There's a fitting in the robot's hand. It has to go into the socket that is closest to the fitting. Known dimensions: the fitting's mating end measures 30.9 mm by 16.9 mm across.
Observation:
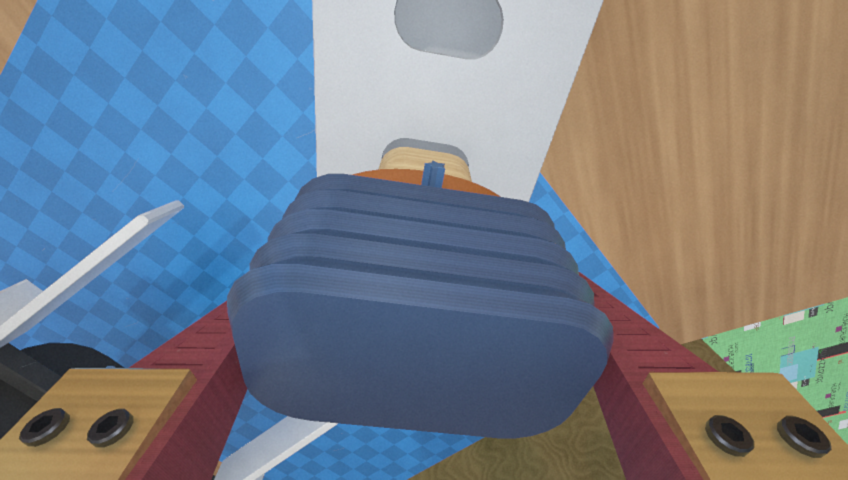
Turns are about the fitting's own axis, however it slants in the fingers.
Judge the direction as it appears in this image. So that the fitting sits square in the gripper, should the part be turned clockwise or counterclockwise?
counterclockwise

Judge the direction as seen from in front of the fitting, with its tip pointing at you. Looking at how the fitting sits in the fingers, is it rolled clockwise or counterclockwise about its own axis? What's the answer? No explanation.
counterclockwise

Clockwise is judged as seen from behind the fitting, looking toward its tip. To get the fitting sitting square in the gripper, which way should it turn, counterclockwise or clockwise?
counterclockwise

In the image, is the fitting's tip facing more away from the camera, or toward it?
away
